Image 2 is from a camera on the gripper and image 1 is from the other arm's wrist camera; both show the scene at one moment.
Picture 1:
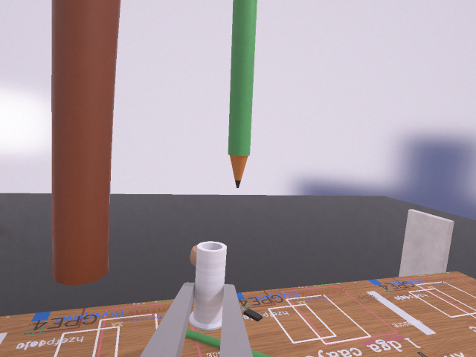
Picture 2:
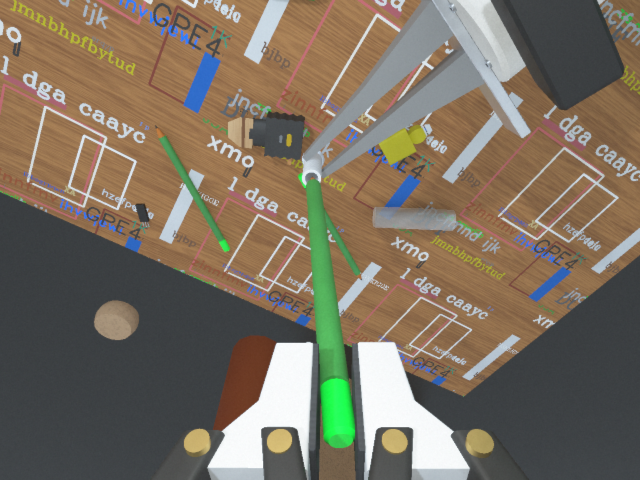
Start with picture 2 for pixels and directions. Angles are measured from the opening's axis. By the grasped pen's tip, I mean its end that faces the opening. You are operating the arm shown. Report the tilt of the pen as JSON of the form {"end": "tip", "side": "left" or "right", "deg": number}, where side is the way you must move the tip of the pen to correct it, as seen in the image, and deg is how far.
{"end": "tip", "side": "right", "deg": 4}
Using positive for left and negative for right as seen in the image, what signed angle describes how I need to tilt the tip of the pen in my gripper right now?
-4°
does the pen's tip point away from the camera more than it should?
yes
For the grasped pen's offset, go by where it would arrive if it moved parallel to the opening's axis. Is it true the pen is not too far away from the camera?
Yes
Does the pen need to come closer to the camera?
No.
